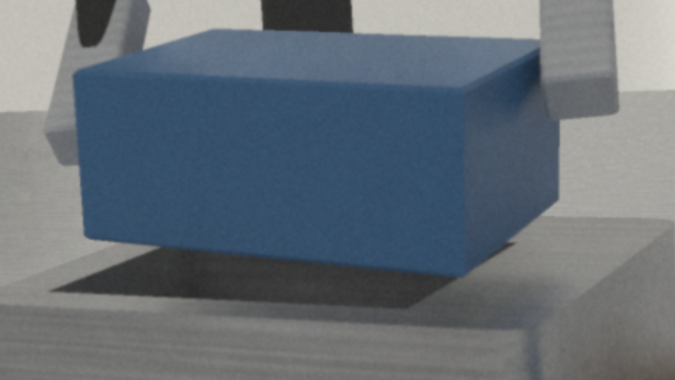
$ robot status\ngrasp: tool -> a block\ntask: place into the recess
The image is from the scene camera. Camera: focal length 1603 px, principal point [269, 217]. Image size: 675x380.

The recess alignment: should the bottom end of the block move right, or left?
left
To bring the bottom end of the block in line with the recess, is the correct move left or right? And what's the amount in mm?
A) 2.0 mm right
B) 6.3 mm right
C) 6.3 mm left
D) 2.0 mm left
C
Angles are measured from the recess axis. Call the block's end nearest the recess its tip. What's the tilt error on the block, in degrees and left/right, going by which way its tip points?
2.5° left
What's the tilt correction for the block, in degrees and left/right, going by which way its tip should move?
2.5° right
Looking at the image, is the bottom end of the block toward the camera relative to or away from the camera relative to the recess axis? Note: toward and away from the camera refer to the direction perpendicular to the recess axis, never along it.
toward
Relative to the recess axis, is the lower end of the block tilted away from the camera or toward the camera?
away
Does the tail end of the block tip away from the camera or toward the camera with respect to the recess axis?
toward
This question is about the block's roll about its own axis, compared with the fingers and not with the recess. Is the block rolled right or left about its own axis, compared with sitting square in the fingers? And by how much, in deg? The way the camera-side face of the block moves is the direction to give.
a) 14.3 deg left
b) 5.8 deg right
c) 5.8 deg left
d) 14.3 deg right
a
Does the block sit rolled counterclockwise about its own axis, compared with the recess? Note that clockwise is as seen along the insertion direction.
yes
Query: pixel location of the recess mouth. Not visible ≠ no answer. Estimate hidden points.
[285, 266]
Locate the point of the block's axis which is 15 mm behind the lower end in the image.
[323, 117]
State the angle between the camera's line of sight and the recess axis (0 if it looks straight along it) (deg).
77.9
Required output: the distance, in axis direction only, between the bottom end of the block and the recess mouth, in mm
7.2
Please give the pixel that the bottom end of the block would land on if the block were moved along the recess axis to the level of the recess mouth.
[330, 271]
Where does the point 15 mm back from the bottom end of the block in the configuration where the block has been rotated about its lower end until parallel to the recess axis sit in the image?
[318, 115]
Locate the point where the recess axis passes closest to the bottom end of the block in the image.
[281, 218]
